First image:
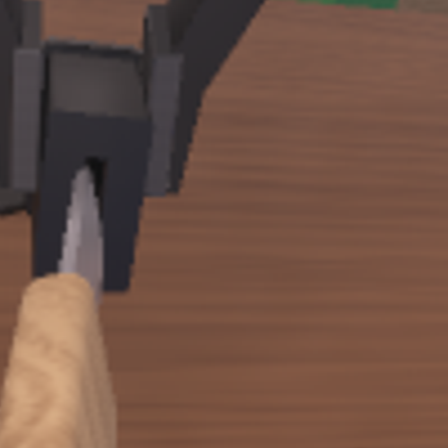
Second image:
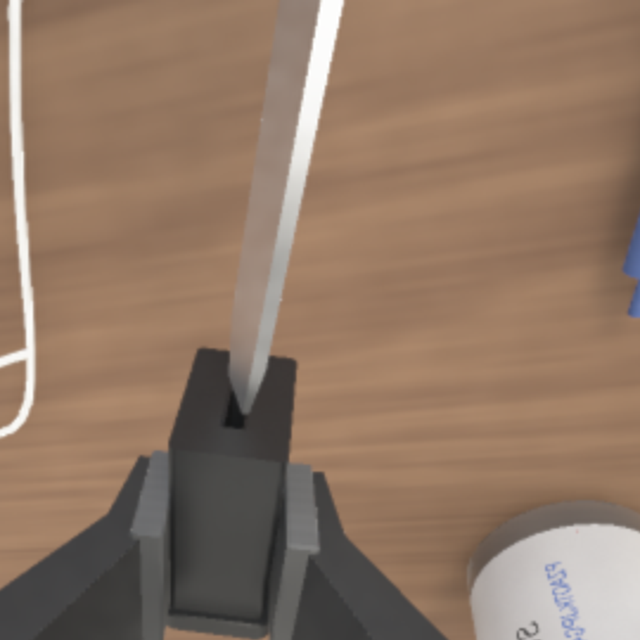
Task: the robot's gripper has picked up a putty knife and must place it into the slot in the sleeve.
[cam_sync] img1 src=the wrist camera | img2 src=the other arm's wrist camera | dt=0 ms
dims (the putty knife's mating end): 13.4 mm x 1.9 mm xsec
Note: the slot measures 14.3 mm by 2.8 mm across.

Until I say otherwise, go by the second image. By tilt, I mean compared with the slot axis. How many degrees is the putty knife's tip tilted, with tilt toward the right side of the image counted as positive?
-4.9°
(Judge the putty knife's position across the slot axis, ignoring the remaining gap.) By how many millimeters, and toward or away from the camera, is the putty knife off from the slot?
2.0 mm toward the camera.
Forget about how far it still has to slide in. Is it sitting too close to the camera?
Yes
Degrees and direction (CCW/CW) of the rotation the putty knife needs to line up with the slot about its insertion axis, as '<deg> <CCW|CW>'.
18.2 CW
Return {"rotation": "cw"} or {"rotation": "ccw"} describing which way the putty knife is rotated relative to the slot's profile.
{"rotation": "ccw"}
